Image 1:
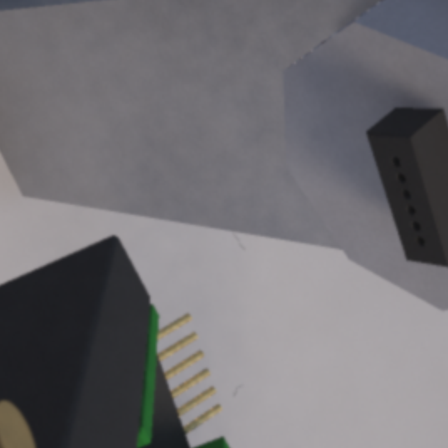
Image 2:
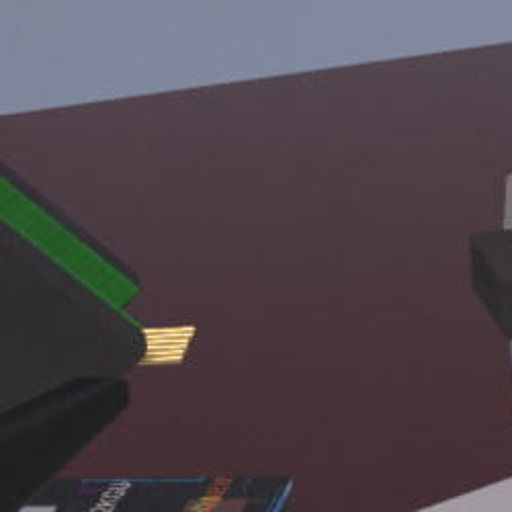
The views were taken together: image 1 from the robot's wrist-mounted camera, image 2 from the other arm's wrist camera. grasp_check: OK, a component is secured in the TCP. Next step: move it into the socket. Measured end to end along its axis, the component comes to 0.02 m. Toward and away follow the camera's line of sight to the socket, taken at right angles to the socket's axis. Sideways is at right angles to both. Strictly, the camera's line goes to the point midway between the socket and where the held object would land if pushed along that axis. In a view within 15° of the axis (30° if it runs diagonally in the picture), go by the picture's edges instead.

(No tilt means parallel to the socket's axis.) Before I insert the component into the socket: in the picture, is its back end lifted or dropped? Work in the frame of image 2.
Lifted

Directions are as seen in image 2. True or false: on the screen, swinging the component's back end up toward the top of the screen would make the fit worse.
True

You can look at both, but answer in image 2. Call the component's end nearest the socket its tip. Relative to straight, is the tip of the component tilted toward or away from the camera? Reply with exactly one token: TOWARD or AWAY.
TOWARD

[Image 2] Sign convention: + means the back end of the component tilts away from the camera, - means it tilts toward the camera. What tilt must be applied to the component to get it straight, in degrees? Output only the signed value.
-9

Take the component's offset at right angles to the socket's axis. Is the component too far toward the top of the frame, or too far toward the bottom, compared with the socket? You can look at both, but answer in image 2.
Too far toward the bottom

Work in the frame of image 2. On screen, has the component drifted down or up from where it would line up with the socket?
Down

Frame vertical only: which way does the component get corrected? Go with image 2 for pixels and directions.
Toward the top

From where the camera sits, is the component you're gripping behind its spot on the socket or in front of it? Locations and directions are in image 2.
Behind

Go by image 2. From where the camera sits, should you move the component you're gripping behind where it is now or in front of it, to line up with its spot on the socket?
In front
